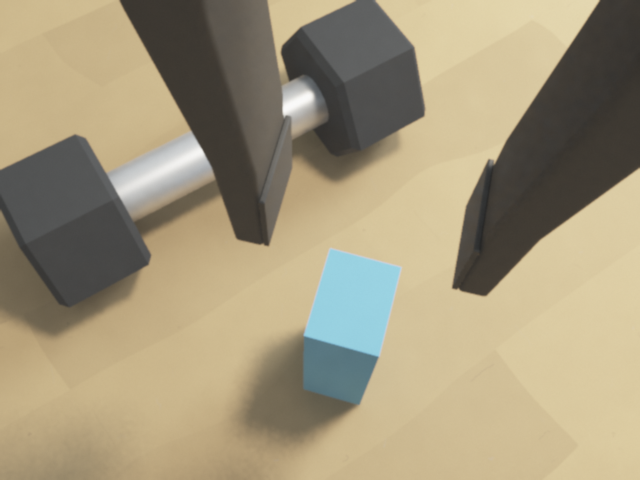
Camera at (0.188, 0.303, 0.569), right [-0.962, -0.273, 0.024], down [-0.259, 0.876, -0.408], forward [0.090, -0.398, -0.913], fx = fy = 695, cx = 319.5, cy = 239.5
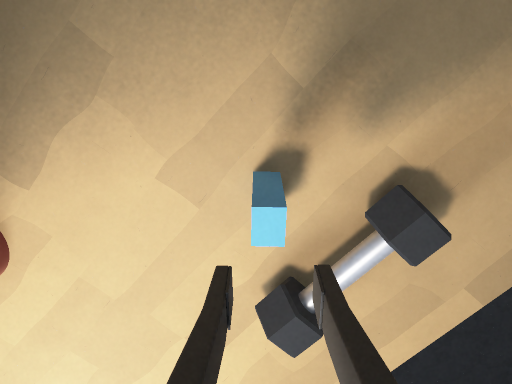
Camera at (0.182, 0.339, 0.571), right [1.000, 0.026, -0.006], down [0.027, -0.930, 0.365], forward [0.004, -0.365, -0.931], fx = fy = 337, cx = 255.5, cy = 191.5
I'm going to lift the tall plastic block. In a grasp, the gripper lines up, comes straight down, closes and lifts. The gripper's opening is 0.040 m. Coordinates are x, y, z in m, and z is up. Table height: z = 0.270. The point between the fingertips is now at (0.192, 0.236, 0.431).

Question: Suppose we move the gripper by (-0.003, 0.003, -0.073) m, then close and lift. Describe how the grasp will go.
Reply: The fingers miss it, and close on air.

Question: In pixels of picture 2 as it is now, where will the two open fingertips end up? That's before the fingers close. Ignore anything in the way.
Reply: (235, 214) and (292, 213)

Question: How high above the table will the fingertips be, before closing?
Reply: 0.088 m
